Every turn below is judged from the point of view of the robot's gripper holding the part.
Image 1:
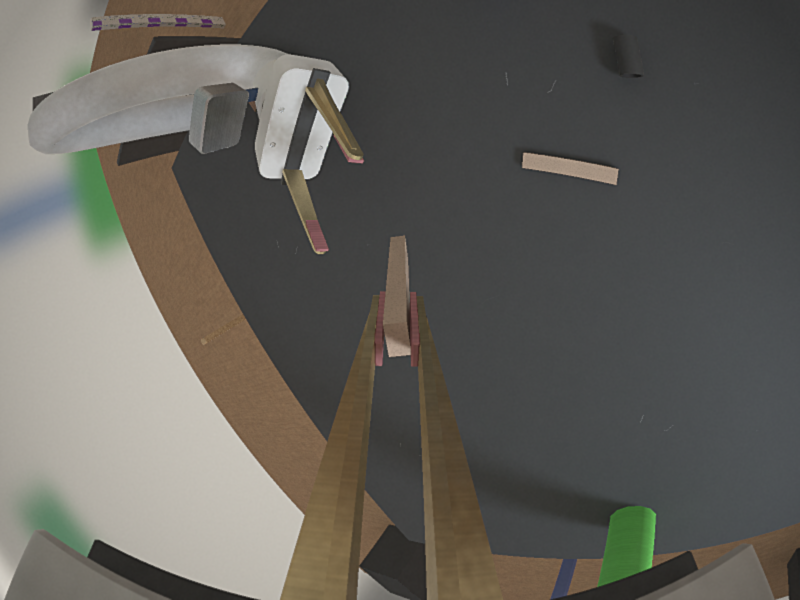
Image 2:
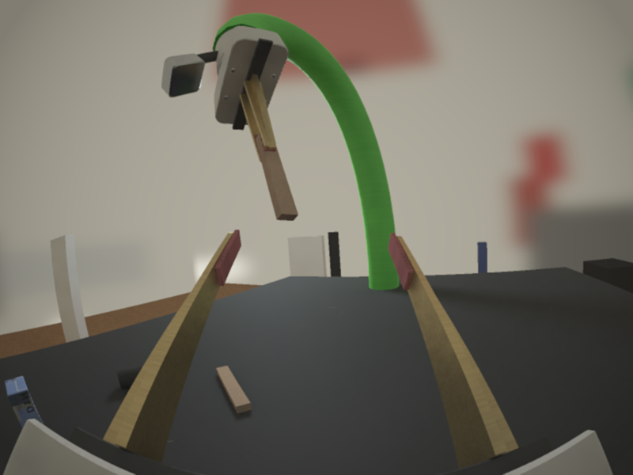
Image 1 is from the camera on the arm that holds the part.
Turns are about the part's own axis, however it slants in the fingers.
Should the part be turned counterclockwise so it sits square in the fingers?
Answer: No
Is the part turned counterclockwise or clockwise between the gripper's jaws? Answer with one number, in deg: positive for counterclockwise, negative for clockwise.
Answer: 9
